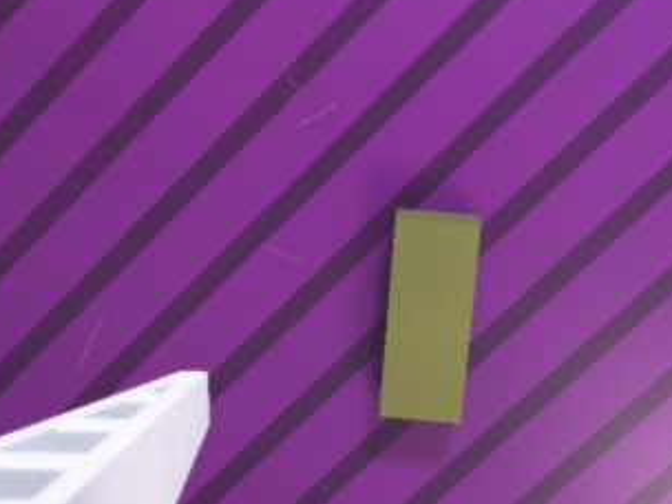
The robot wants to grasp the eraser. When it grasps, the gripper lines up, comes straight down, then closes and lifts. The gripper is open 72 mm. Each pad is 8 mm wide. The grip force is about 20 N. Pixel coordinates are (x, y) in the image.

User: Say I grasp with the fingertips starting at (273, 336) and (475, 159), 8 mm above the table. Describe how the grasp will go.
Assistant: A finger catches its edge, and pushes it aside.
